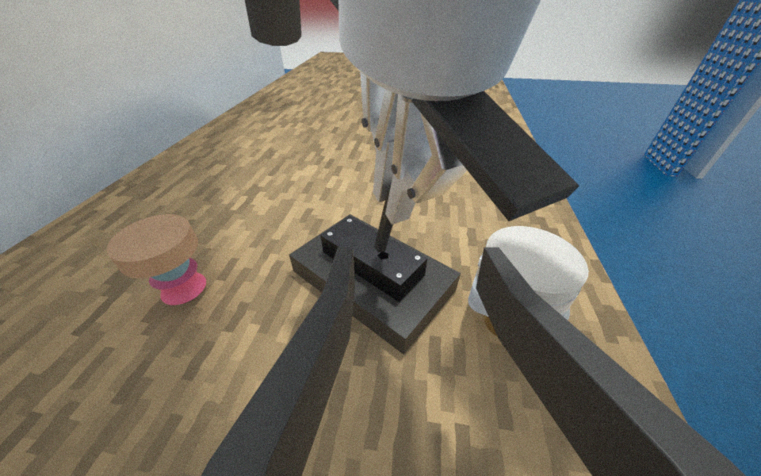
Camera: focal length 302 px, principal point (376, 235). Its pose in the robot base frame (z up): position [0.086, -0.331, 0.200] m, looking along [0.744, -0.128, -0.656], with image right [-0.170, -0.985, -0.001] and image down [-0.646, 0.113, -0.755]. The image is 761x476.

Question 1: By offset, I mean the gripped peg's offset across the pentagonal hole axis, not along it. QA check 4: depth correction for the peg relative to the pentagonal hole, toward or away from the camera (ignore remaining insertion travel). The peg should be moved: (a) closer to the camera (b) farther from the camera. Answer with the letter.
b

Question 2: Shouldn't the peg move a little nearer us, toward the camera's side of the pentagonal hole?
No

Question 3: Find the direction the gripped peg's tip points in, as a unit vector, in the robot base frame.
[0.27, 0.09, -0.96]

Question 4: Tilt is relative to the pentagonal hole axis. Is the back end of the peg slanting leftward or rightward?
It slants rightward.

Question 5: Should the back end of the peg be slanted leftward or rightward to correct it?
It should be slanted leftward.

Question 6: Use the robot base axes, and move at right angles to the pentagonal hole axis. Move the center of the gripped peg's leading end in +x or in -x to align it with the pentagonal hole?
+x

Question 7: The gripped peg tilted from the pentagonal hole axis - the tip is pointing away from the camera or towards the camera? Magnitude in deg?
away, 15°

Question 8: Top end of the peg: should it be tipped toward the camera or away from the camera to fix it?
away

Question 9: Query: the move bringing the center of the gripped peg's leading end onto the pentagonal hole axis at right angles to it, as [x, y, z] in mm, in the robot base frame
[2.4, -2.9, 0.0]

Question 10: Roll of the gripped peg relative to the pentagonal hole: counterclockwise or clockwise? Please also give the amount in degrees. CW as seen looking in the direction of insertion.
Can't tell exactly from this view: probably between 23° clockwise and 6° counterclockwise. A closer look or another angle would help.

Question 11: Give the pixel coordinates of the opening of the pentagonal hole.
(383, 255)

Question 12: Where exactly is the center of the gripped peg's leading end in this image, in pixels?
(380, 248)

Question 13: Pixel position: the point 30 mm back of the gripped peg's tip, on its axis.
(386, 223)

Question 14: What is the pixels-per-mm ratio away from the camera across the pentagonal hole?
0.9

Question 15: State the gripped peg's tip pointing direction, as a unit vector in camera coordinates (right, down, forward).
[-0.13, 0.56, 0.82]

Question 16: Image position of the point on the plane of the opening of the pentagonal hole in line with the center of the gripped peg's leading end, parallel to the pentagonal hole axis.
(380, 258)

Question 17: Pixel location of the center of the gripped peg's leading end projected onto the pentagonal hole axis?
(383, 245)

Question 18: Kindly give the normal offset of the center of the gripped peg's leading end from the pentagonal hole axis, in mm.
3.8 mm
